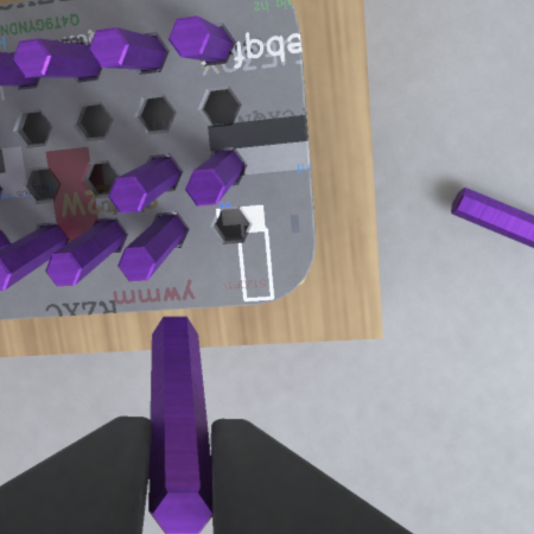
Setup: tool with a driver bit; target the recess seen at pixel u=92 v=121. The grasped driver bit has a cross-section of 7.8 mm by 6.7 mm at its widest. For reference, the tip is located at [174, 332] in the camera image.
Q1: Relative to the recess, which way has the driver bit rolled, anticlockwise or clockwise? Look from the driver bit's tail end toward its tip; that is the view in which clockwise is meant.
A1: clockwise
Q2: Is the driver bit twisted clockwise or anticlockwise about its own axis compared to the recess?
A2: clockwise
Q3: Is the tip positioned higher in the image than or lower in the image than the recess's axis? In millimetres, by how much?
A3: lower, 31.4 mm
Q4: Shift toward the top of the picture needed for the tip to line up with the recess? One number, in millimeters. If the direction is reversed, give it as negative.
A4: 31.4
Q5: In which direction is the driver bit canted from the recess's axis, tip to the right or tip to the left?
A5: left
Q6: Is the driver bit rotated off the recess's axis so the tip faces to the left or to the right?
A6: left
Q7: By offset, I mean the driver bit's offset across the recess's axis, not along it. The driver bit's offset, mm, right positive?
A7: 29.7 mm
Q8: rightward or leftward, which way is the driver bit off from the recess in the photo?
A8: rightward
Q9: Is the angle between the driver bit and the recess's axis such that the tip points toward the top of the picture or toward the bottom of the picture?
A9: up
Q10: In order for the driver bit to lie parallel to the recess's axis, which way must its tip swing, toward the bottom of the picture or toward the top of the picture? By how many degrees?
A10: down, 8.3 deg
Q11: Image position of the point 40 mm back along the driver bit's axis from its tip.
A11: [181, 487]
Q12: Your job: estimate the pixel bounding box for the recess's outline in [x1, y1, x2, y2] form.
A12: [76, 104, 109, 138]
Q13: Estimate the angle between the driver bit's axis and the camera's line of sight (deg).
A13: 27.2 deg
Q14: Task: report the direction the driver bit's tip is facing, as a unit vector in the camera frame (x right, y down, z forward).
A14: [0.00, -0.38, 0.93]
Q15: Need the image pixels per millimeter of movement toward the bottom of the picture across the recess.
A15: 4.3
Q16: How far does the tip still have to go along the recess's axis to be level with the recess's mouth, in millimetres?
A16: 56.5 mm
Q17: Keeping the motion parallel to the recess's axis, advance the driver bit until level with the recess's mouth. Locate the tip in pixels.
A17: [216, 257]
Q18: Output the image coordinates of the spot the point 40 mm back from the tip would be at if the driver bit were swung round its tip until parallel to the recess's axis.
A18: [115, 441]
